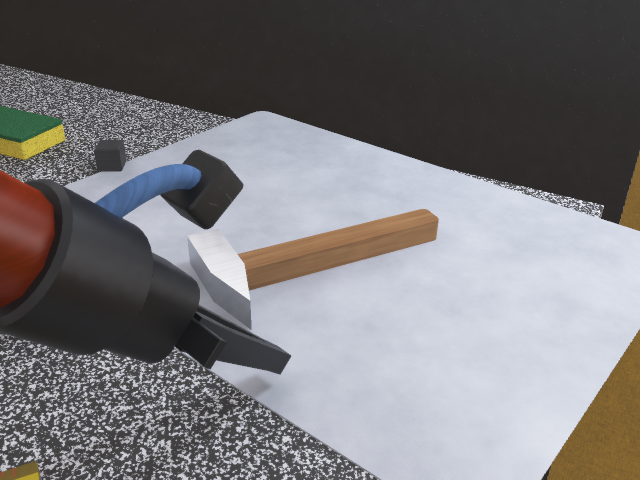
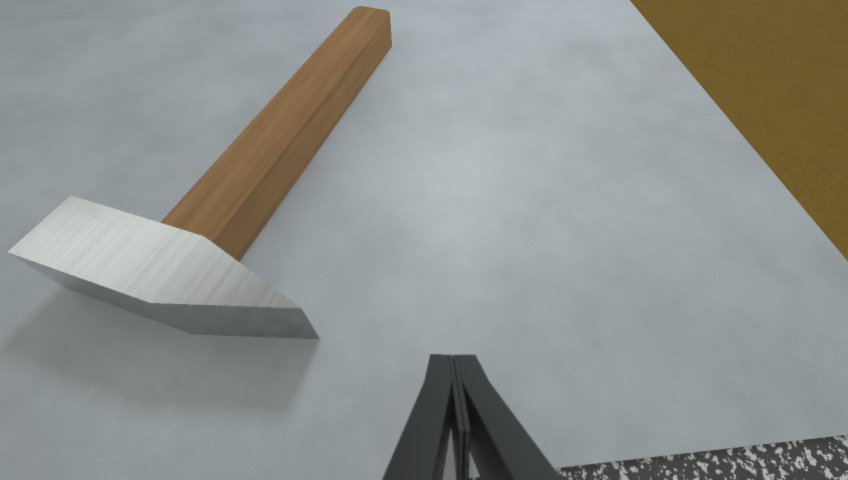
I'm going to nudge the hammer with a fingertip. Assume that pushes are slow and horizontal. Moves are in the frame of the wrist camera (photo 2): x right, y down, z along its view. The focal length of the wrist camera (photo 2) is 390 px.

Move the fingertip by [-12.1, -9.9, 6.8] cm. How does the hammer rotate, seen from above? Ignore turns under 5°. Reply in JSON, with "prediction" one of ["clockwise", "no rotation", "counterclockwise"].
{"prediction": "counterclockwise"}
